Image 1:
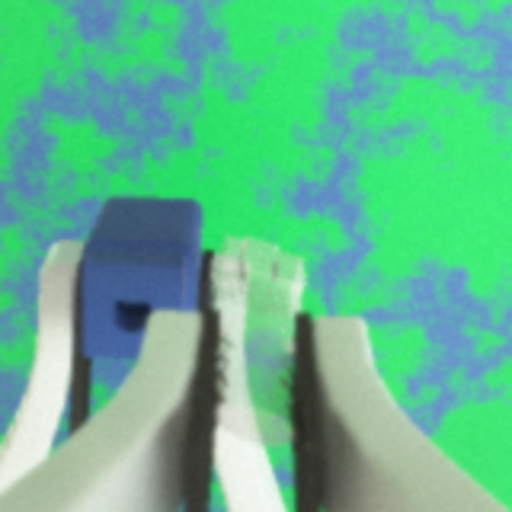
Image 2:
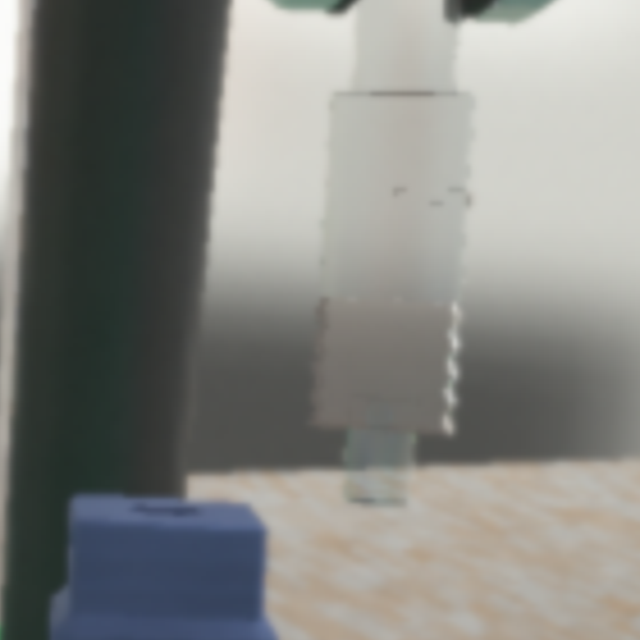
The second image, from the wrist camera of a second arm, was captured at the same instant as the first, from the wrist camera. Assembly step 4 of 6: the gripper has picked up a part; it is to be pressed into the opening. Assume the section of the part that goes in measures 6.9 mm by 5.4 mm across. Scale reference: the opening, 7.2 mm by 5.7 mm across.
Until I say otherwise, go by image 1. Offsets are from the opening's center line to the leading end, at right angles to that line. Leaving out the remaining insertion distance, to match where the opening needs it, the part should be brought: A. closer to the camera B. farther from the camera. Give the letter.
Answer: B
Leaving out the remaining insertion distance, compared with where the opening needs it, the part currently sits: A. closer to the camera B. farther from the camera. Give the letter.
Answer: A
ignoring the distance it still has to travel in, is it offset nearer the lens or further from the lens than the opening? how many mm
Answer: nearer the lens, 15.3 mm
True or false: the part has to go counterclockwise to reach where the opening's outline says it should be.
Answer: True.
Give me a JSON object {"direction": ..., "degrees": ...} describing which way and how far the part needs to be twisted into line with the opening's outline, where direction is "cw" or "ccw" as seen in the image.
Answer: {"direction": "ccw", "degrees": 16.1}
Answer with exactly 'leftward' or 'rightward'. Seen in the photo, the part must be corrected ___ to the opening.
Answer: leftward
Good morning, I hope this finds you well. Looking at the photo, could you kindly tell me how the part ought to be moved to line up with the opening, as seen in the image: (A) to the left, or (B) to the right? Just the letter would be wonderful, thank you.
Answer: A
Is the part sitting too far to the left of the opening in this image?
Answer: No
